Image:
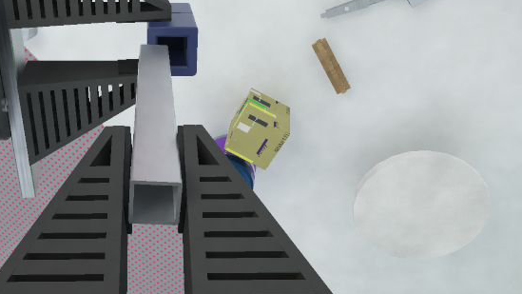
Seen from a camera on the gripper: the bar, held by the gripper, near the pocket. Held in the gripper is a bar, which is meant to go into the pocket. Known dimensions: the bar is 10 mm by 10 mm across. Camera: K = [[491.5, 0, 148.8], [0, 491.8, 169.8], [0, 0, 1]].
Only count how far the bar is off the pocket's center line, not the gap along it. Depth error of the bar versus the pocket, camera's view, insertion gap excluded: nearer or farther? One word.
farther

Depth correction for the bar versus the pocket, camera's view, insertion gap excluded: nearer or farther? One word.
nearer

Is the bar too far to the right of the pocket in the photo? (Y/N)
N

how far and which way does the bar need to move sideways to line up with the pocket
6.8 mm right

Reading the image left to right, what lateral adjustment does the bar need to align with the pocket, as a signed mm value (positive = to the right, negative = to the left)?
+6.8 mm

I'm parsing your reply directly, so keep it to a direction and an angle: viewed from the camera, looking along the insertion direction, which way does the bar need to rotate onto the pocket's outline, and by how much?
counterclockwise 4°

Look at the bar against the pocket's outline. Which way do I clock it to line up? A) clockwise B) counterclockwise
B

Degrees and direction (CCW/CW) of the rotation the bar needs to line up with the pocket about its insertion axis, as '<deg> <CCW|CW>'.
4 CCW

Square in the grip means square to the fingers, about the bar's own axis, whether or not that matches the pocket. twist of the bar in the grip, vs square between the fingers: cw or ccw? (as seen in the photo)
cw
